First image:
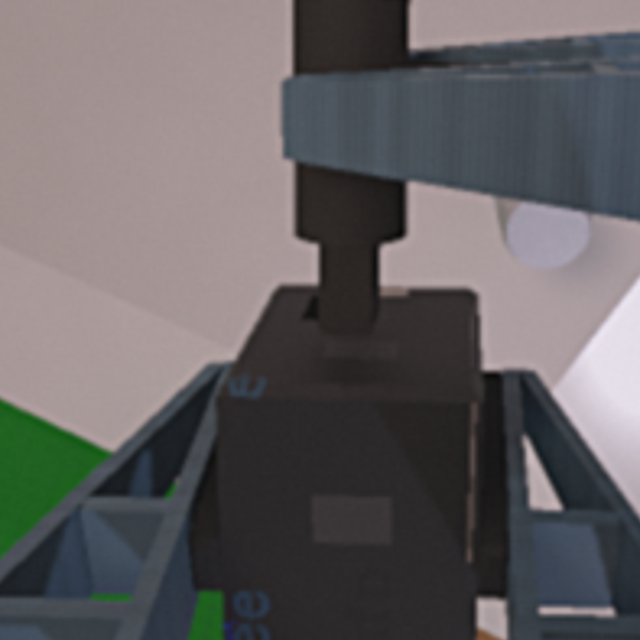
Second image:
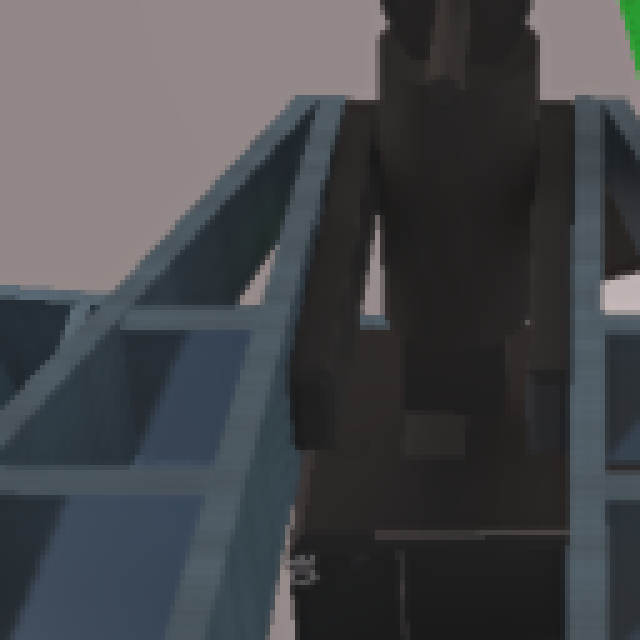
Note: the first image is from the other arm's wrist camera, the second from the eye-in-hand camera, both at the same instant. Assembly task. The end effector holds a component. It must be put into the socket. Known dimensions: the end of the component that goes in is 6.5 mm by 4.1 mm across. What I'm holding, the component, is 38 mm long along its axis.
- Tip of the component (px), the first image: [350, 322]
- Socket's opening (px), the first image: [334, 307]
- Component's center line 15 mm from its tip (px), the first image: [351, 136]
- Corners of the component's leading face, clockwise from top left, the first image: [331, 310], [380, 312], [371, 335], [319, 334]
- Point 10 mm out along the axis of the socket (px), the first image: [334, 197]
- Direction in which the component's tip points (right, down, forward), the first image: [-0.02, 0.97, 0.23]
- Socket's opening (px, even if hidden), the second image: [598, 384]
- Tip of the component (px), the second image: [457, 391]
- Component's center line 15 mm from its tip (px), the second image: [458, 202]
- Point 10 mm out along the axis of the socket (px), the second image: [600, 264]
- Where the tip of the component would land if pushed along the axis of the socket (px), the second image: [457, 411]
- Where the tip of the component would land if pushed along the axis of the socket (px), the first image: [350, 343]
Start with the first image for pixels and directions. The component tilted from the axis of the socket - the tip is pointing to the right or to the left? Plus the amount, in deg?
0 degrees
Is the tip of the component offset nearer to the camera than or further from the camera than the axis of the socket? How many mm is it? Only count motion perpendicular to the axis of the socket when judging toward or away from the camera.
9.3 mm nearer
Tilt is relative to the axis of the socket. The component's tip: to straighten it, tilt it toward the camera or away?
Away, by 2°.
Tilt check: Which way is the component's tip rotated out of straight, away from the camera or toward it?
The tip is rotated 2° toward the camera.
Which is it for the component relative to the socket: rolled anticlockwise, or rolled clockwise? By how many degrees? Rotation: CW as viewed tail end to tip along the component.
2 degrees clockwise
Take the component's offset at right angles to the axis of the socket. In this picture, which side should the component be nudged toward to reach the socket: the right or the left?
It should be nudged toward the left.
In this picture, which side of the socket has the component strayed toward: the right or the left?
It has strayed toward the right.
